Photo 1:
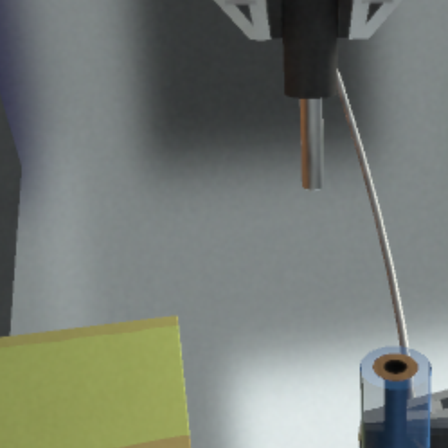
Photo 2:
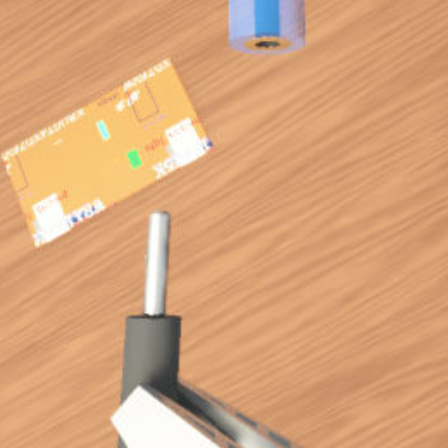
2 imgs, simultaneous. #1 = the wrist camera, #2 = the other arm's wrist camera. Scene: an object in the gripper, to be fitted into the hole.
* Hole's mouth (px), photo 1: (395, 366)
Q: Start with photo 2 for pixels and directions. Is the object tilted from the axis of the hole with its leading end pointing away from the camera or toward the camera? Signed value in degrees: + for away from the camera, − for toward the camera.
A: 2
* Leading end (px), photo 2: (160, 211)
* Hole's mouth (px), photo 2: (267, 44)
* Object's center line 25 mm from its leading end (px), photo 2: (151, 359)
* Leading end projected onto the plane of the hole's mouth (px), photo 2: (161, 66)
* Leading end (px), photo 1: (312, 188)
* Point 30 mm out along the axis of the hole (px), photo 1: (395, 211)
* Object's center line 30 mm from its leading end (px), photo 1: (309, 23)
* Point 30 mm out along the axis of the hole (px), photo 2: (271, 226)
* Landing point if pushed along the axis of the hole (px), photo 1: (319, 311)
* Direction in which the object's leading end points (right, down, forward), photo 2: [0.02, -0.98, 0.22]
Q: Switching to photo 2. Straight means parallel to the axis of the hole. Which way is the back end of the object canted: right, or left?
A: It's canted left.
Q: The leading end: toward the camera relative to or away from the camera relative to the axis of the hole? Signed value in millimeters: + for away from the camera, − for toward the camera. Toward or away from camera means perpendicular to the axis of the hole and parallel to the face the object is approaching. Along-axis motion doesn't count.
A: 14.9
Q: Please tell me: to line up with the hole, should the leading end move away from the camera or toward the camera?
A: Toward
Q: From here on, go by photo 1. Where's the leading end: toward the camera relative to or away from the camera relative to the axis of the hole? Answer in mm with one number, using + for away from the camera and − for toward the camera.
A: 19.1
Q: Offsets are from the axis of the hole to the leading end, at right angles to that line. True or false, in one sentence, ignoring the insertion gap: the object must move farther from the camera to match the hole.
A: False, it must not move farther from the camera.
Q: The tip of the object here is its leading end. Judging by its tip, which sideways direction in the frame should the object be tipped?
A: Right
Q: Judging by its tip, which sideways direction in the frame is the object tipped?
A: Left
